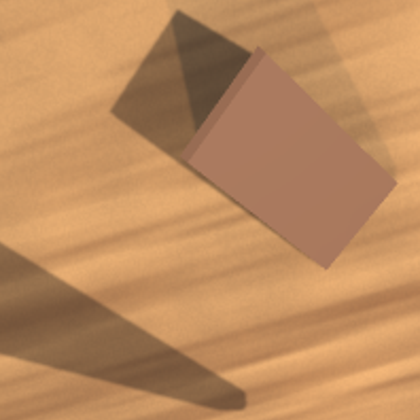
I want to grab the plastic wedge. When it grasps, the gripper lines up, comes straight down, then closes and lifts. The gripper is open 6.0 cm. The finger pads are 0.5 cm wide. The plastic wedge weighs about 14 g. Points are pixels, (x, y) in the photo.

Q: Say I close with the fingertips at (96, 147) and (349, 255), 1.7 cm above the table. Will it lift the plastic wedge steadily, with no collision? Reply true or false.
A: false
